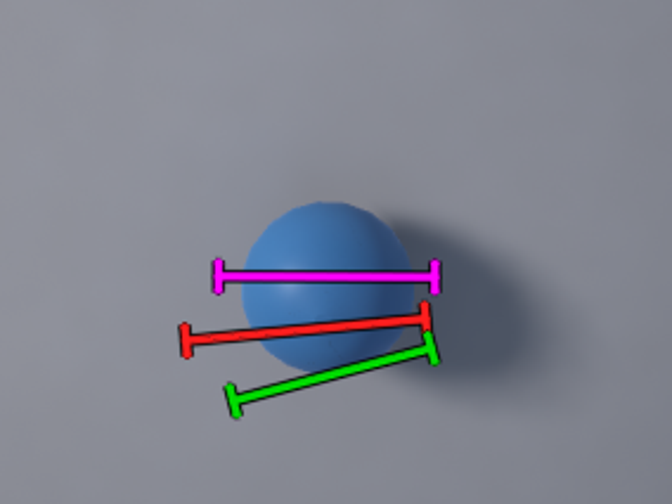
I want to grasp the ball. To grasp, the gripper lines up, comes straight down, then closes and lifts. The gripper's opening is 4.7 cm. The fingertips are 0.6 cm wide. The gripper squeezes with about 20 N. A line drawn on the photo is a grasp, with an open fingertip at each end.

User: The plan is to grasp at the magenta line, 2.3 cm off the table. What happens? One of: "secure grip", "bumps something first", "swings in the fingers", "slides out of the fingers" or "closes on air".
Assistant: secure grip
